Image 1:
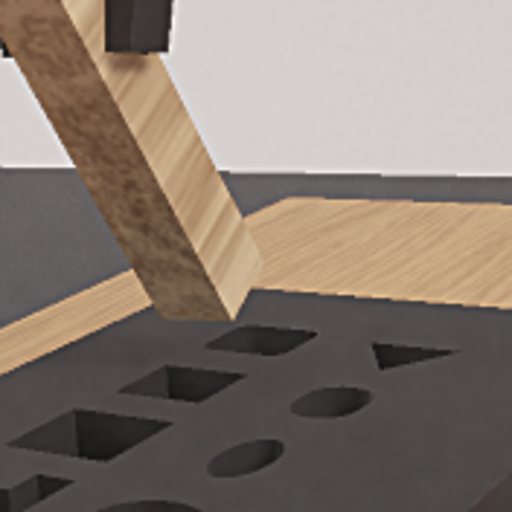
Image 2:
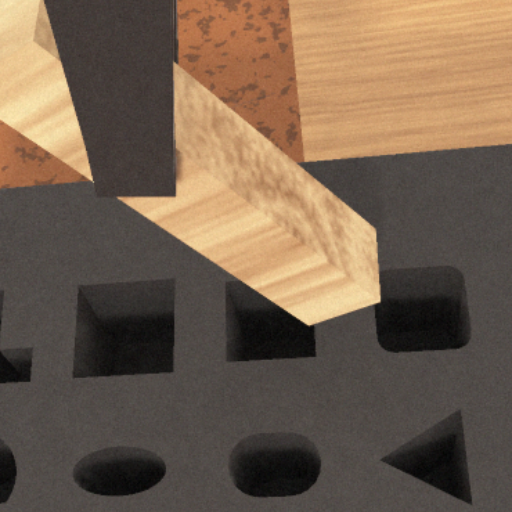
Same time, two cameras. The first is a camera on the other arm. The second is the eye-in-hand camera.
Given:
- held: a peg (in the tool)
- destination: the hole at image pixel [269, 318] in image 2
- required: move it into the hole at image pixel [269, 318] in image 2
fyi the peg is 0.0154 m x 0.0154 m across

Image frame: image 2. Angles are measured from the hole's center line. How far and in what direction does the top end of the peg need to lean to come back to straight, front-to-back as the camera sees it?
9° toward the camera

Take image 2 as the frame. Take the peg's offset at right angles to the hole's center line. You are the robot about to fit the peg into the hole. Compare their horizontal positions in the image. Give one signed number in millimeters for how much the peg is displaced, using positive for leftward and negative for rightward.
-15.1 mm

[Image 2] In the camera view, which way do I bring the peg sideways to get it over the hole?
To the left

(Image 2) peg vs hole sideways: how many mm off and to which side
15.1 mm, right

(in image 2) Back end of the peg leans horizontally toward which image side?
Left

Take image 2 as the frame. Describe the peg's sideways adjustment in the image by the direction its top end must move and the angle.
Right, 29°
